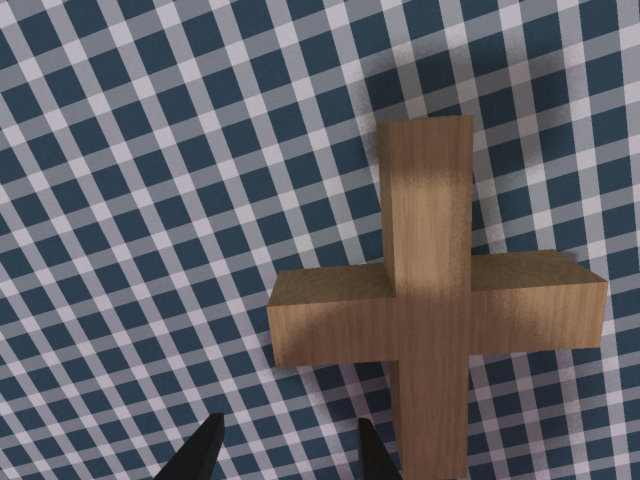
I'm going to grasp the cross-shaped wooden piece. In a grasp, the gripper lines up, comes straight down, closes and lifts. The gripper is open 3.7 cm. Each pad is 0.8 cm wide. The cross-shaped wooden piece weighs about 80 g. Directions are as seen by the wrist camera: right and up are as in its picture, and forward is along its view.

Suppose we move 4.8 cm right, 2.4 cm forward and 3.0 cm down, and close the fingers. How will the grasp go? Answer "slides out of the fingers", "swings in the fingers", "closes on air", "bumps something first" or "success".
closes on air

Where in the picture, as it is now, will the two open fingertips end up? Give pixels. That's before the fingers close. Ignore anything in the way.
(382, 475) and (492, 479)

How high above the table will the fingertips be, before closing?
3.4 cm
